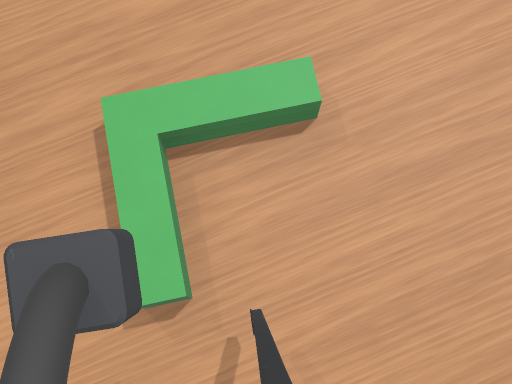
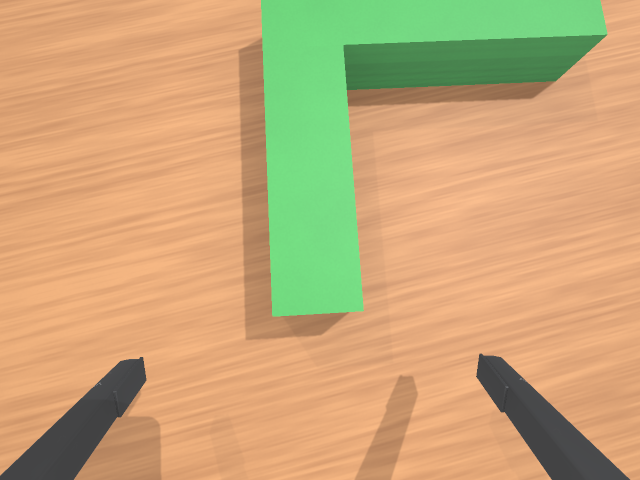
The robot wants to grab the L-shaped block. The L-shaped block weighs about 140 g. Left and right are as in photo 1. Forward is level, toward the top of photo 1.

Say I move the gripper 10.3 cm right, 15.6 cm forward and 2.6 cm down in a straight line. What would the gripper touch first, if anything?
The L-shaped block
